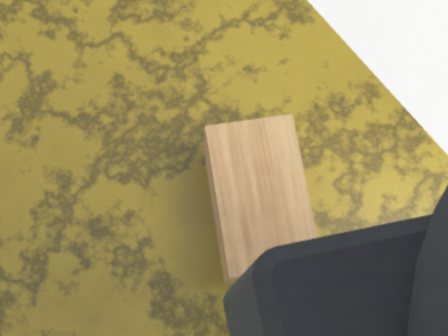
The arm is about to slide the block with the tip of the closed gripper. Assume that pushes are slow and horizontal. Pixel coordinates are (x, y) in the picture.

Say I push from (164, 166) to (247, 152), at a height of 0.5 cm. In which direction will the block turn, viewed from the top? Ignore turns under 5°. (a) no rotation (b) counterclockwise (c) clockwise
c
